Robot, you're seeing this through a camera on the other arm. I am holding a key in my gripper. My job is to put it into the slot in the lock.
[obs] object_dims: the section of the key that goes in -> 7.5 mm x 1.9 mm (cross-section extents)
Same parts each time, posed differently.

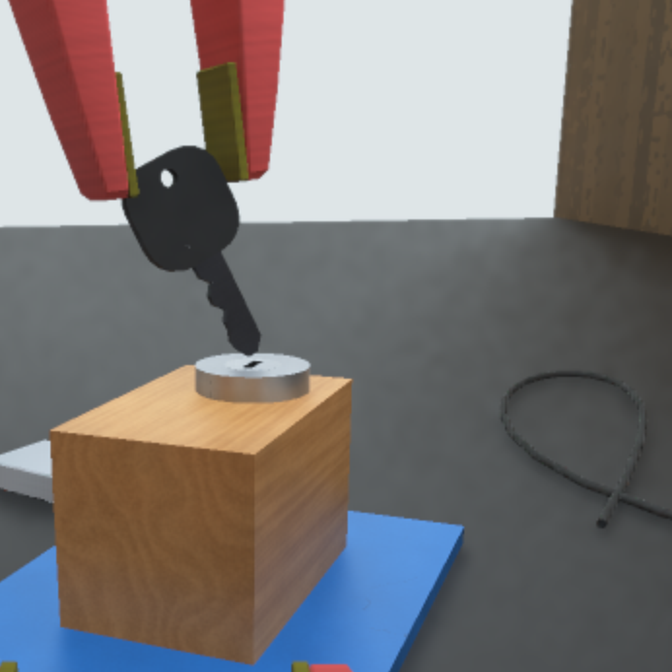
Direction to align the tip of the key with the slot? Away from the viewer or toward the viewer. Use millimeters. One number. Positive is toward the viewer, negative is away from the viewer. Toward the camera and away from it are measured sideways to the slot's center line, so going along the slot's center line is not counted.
0.1
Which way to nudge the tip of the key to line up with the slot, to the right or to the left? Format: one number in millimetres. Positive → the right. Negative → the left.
0.1
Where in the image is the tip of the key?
(252, 353)
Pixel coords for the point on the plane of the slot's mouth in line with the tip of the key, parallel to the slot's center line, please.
(252, 364)

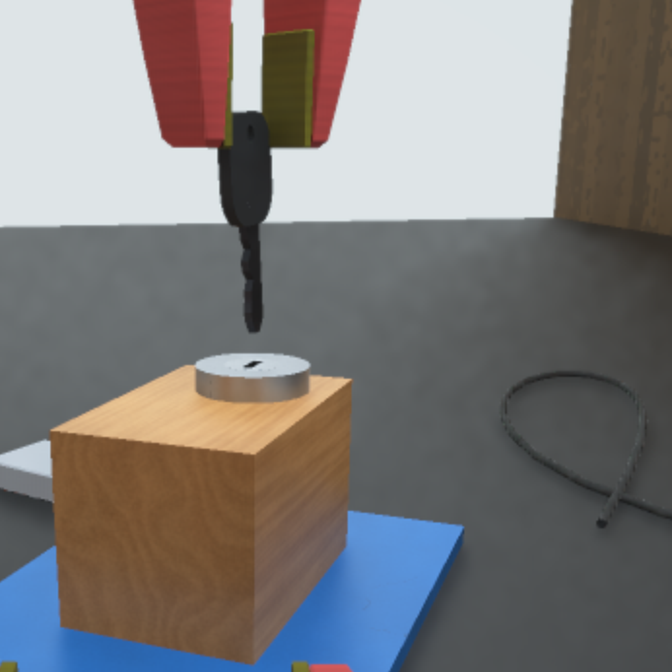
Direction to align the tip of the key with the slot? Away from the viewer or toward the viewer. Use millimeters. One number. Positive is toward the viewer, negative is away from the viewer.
2.0
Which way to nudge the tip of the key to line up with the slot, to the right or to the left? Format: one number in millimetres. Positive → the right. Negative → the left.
-0.4
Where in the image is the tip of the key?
(254, 331)
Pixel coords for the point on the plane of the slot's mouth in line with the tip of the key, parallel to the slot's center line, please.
(254, 362)

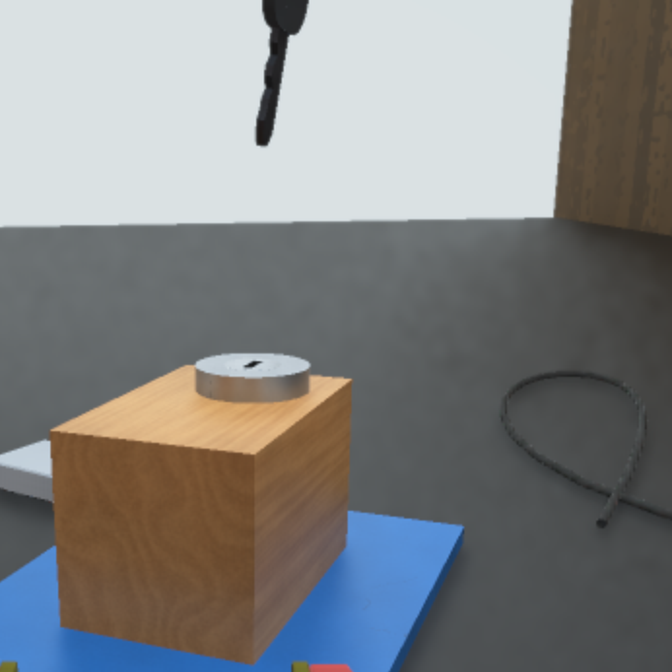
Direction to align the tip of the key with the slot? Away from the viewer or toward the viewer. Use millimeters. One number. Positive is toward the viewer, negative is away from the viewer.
6.6
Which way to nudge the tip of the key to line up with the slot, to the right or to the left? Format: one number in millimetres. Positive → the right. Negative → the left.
-1.8
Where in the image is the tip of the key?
(261, 146)
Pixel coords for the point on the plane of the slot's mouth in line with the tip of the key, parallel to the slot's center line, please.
(260, 358)

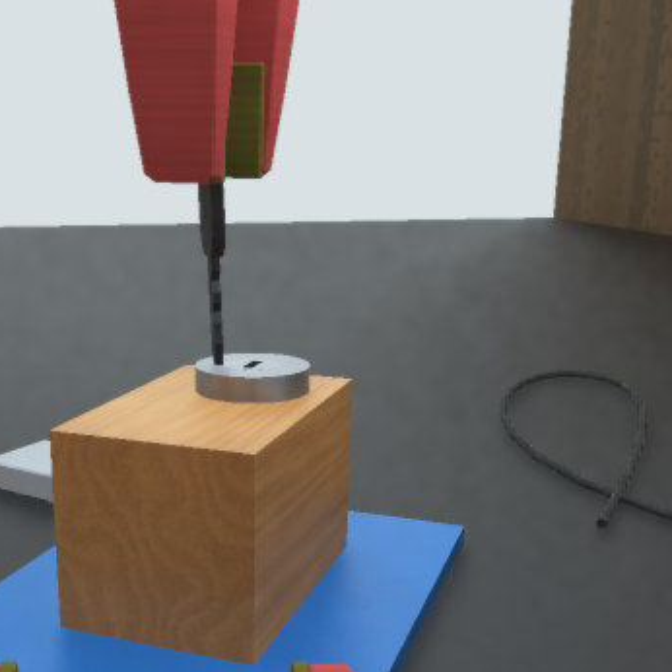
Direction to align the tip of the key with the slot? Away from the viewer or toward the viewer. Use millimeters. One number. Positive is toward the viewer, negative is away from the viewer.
-2.7
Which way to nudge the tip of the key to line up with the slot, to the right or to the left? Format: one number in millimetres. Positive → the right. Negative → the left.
8.0
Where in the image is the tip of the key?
(218, 364)
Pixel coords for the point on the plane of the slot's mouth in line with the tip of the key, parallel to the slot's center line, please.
(218, 367)

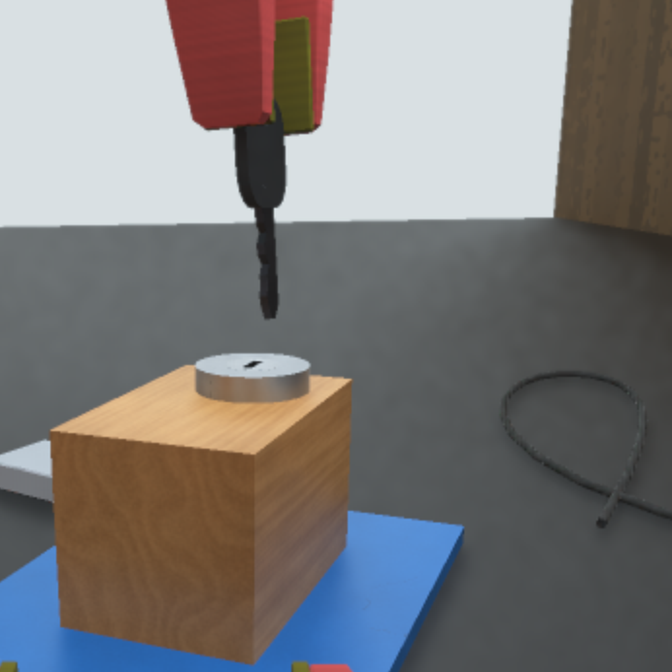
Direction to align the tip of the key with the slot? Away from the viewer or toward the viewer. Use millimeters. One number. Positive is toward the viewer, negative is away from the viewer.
-1.5
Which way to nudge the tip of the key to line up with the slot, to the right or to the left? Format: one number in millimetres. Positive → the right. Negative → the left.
-4.0
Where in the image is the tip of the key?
(270, 318)
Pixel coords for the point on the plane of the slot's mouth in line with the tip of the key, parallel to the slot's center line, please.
(269, 365)

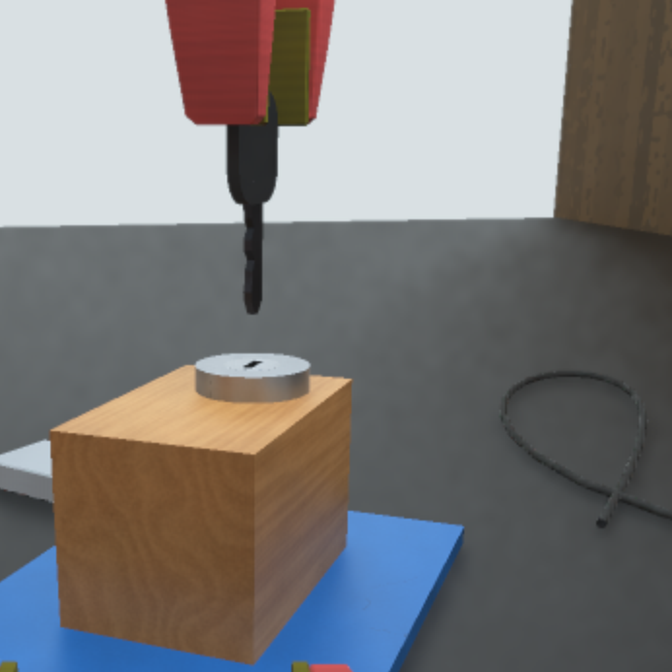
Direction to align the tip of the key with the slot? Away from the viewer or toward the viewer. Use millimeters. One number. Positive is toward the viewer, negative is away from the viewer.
0.0
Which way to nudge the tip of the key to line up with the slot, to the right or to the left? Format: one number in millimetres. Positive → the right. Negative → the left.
0.0
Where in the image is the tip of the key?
(252, 313)
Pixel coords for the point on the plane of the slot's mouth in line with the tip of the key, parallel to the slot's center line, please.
(252, 364)

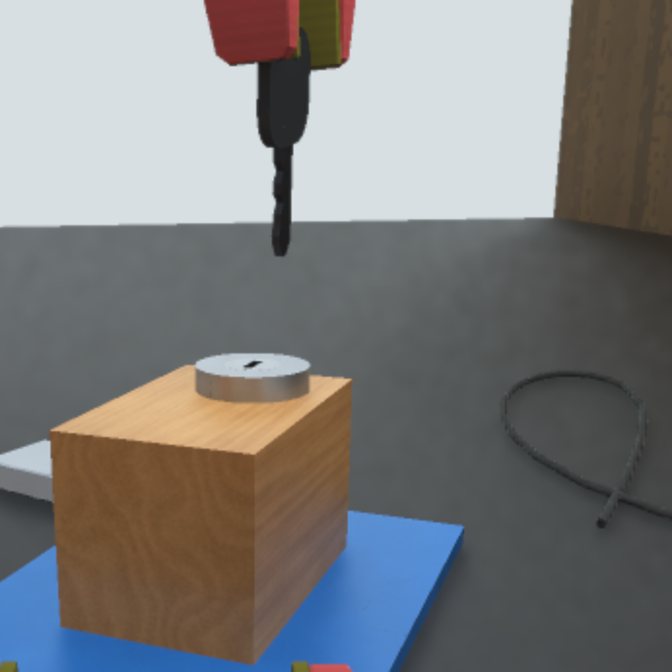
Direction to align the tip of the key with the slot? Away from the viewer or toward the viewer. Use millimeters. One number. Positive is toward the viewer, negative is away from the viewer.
5.8
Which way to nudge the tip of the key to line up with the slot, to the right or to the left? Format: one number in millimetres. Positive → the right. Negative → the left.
-6.4
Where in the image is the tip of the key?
(280, 255)
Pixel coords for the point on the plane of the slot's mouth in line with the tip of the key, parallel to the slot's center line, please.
(279, 359)

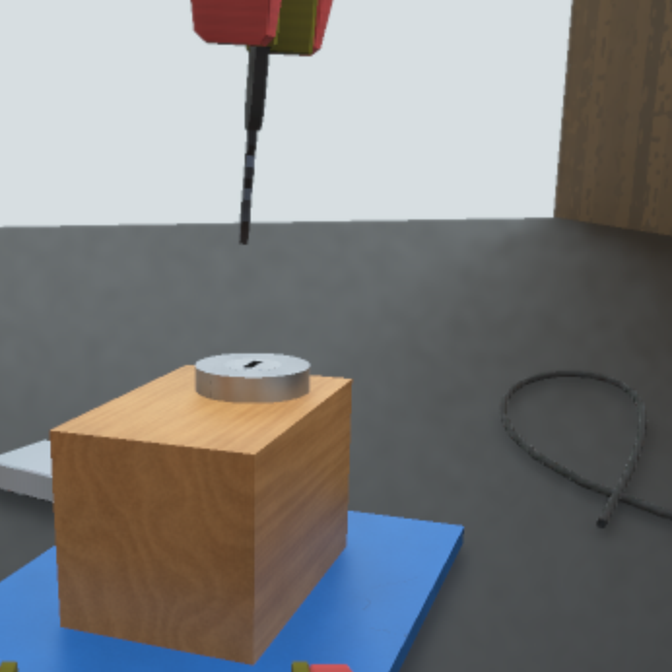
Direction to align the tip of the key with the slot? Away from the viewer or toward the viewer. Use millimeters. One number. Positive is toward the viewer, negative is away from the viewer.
1.3
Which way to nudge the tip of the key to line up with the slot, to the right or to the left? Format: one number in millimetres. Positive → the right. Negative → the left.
2.3
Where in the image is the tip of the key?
(243, 243)
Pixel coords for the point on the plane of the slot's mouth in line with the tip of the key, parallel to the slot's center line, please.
(242, 363)
